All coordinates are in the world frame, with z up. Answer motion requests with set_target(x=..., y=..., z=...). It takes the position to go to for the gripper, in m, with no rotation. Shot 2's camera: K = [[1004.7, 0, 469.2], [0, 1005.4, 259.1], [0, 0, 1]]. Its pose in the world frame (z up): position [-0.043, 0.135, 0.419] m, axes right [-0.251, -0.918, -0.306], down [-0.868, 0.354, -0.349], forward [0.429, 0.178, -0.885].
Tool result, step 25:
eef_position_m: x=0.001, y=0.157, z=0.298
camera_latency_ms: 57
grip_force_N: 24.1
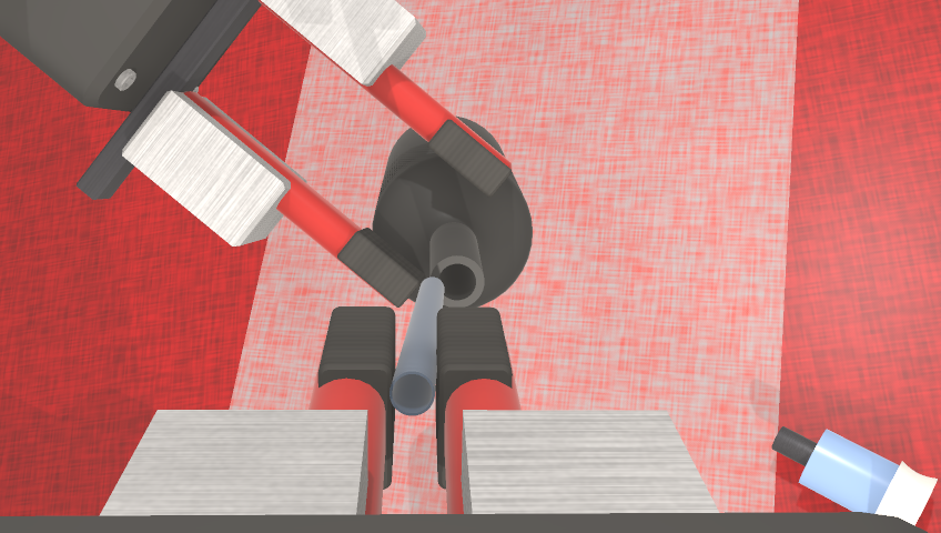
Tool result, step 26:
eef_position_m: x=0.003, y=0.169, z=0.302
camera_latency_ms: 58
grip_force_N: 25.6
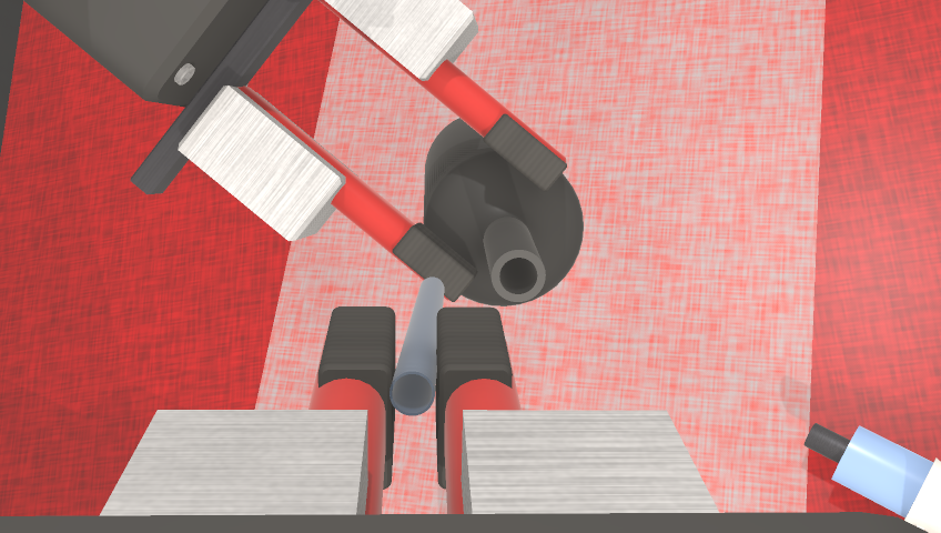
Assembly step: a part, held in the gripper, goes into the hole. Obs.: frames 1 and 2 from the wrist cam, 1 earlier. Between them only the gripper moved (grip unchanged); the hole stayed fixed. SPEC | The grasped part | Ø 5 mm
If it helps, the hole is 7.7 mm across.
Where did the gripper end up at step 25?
x=0.001, y=0.157, z=0.298
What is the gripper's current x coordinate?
0.003
